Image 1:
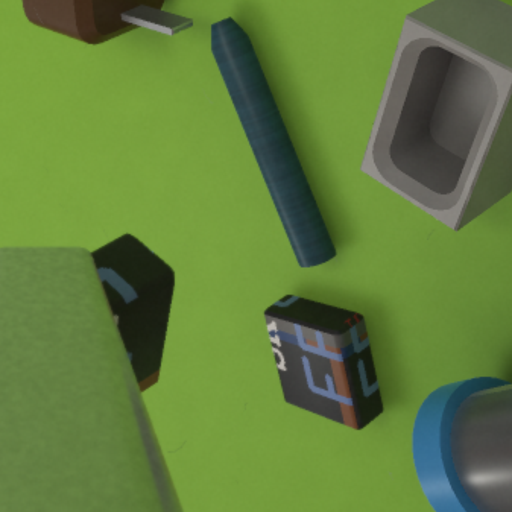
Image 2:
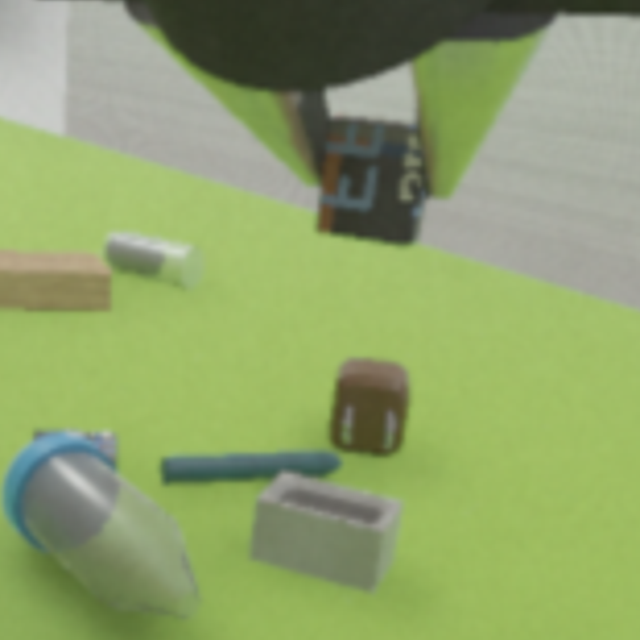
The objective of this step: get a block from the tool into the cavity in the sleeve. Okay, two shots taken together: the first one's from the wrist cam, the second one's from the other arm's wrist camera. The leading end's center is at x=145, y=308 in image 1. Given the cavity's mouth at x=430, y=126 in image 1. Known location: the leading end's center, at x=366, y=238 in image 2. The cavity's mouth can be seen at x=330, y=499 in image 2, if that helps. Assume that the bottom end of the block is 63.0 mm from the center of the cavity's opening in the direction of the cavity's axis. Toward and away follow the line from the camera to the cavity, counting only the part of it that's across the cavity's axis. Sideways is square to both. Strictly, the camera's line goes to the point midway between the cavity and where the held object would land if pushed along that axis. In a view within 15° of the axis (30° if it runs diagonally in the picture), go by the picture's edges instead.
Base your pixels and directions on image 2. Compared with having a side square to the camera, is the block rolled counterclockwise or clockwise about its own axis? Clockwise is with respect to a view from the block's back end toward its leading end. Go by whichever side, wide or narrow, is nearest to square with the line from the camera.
clockwise
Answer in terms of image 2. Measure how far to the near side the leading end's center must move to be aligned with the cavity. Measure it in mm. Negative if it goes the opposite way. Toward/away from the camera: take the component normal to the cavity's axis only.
0.2
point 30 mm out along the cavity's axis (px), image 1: x=310, y=201
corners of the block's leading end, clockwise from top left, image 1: x=131, y=233, x=176, y=271, x=157, y=378, x=118, y=340
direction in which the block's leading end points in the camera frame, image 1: [0.79, -0.35, 0.50]
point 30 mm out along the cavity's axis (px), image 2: x=348, y=382
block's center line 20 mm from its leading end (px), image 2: x=380, y=142
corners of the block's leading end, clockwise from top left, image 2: x=316, y=233, x=326, y=229, x=416, y=243, x=407, y=248
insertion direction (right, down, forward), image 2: [-0.08, 0.91, 0.41]
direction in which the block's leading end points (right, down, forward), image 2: [-0.08, 0.91, 0.41]
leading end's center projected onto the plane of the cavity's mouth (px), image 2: x=327, y=498
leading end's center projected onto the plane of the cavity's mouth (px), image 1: x=429, y=131
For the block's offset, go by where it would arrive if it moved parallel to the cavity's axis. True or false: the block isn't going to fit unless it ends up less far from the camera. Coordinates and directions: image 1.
True
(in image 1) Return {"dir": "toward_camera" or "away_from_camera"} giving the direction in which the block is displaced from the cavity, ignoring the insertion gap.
{"dir": "away_from_camera"}
